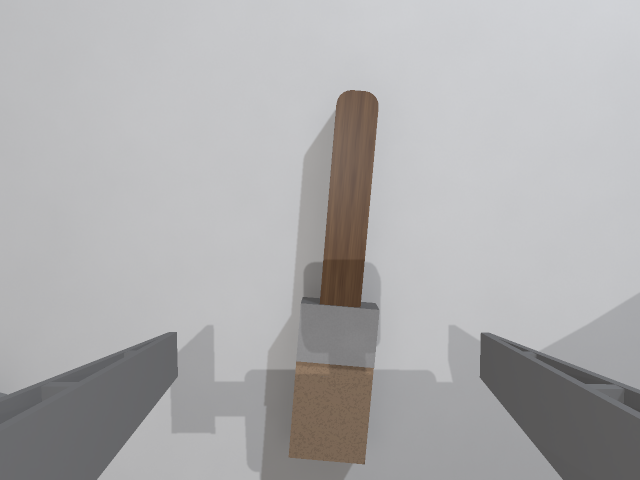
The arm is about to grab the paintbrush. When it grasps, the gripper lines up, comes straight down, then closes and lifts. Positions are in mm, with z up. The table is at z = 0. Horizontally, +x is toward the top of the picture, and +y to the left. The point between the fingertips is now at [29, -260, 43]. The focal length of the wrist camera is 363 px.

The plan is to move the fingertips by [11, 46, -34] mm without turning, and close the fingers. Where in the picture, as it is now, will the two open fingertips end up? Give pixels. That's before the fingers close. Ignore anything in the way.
[106, 301] and [344, 301]

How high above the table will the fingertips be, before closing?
8 mm

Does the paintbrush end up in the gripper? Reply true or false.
false

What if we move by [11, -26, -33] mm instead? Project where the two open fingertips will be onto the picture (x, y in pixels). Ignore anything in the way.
[264, 301] and [507, 301]

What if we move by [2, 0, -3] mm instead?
[180, 347] and [477, 348]
